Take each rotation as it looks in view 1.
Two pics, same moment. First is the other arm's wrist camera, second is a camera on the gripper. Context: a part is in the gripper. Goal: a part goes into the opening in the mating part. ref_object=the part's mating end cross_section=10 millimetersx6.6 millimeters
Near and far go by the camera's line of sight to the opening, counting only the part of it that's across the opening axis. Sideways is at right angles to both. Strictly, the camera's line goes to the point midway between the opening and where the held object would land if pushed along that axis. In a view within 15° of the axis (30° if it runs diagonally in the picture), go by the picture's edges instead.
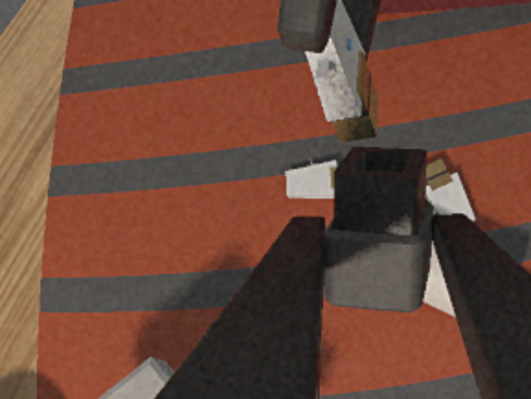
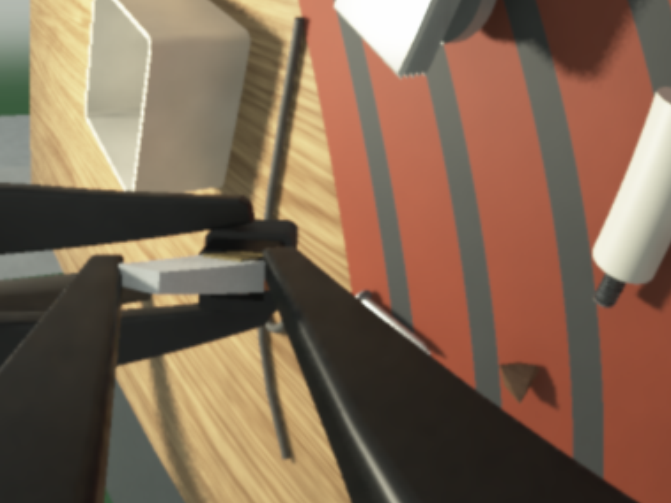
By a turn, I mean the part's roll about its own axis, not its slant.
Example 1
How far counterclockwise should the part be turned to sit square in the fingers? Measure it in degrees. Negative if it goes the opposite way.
7.0
